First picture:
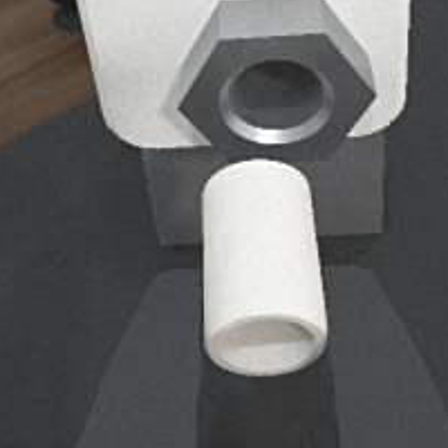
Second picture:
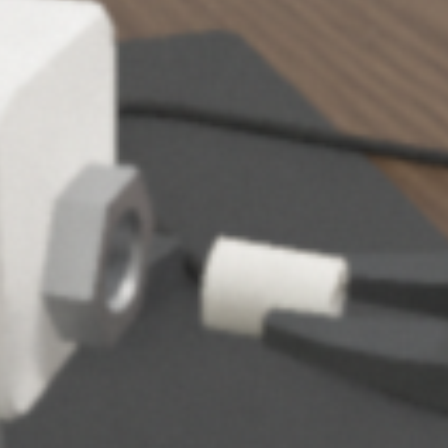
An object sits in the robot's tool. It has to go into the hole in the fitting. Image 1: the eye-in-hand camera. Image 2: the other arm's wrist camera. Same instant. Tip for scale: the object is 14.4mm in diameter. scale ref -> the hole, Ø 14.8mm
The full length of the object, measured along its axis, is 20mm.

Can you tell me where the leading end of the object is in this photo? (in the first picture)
x=256, y=194

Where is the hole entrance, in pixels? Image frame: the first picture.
x=276, y=102

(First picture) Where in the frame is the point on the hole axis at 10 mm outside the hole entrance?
x=279, y=154

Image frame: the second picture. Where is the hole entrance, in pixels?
x=124, y=259

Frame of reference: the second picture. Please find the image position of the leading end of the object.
x=214, y=282

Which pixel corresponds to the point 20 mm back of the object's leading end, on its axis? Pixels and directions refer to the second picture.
x=334, y=305

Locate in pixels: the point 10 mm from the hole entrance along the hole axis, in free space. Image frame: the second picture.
x=181, y=267

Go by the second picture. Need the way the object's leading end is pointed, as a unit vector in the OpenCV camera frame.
[-0.97, -0.16, 0.19]

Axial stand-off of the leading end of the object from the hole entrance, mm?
17 mm

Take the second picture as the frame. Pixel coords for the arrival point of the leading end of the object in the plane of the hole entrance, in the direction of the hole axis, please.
x=116, y=267

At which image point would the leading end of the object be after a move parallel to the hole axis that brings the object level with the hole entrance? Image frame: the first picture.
x=253, y=103

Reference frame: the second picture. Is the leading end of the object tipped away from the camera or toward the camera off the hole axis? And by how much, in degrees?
Toward, 3 degrees

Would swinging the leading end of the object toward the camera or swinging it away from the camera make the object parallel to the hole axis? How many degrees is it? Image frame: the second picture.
Away, 3 degrees

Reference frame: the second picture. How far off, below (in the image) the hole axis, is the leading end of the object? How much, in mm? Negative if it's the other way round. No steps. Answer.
2

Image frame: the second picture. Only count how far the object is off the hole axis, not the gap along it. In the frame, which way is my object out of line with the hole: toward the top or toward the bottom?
bottom

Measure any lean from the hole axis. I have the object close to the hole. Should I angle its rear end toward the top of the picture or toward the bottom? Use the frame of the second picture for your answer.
Top

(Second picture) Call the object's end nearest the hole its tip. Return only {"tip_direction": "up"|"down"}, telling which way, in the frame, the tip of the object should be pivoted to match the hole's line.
{"tip_direction": "down"}

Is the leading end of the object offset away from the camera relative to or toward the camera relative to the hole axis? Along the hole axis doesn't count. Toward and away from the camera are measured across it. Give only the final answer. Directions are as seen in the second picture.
Toward

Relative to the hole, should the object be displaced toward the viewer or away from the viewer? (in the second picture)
Away from the viewer
